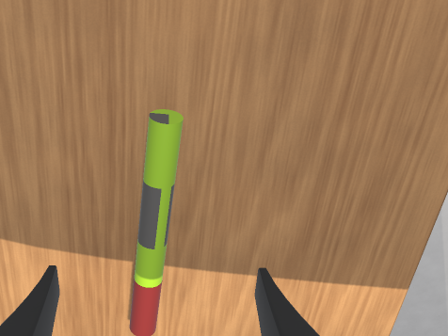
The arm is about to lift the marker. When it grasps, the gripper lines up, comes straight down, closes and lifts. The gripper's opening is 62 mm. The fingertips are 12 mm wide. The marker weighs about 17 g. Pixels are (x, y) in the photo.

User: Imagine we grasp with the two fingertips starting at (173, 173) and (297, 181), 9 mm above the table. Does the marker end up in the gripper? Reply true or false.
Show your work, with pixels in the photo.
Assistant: Way in: a finger hits the marker at (170, 170).
Answer: false
